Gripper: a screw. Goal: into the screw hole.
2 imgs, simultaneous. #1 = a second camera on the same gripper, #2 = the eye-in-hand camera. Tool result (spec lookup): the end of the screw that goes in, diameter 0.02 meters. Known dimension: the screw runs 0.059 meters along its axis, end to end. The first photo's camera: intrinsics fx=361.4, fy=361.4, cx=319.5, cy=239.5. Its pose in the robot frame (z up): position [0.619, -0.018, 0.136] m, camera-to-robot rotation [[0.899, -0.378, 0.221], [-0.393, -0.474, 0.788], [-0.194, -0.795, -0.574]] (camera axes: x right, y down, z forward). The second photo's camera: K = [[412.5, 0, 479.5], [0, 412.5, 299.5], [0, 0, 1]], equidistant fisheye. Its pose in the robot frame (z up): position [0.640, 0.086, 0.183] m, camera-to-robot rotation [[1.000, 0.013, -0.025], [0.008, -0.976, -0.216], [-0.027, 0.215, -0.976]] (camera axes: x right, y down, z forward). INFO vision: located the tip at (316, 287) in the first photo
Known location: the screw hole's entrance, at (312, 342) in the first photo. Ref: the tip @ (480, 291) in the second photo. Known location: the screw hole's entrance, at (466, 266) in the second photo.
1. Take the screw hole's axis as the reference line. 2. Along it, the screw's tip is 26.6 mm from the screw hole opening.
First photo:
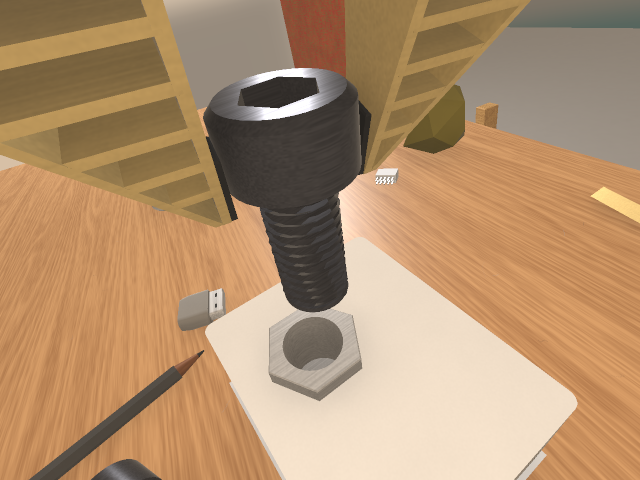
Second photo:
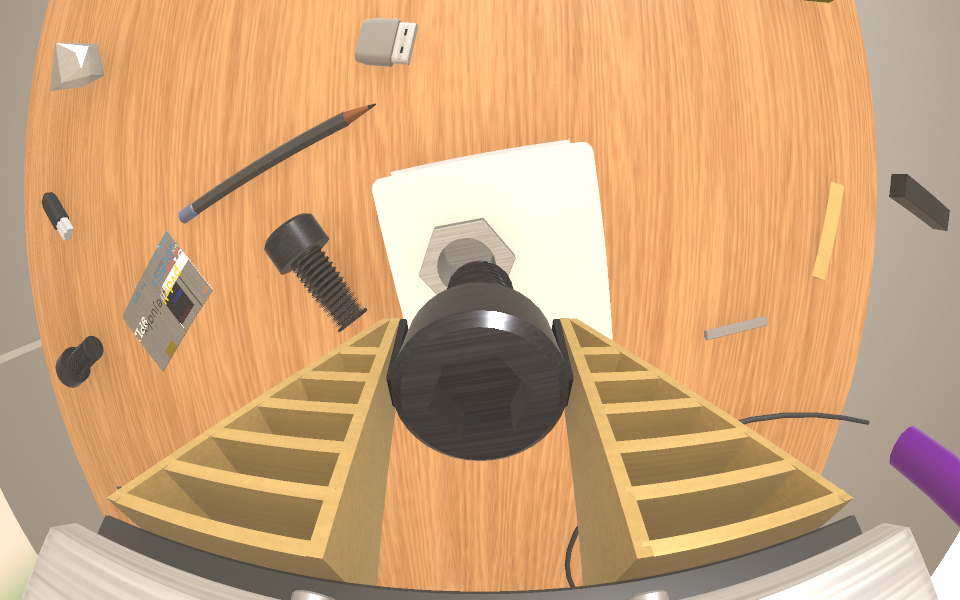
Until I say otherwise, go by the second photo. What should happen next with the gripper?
Move the screw 5 mm left. Then guide it straight in.
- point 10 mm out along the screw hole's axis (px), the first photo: (308, 325)
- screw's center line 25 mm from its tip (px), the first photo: (303, 224)
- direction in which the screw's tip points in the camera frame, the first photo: [0.12, 0.74, 0.66]
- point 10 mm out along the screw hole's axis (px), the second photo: (465, 274)
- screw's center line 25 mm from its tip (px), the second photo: (480, 323)
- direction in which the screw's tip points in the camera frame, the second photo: [0.00, -0.33, 0.94]
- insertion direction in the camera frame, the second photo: [0.00, -0.34, 0.94]
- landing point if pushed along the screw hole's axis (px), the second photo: (480, 267)
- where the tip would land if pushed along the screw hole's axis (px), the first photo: (325, 336)

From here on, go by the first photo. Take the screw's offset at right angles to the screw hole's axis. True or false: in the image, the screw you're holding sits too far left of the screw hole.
False

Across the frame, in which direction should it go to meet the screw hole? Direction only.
left
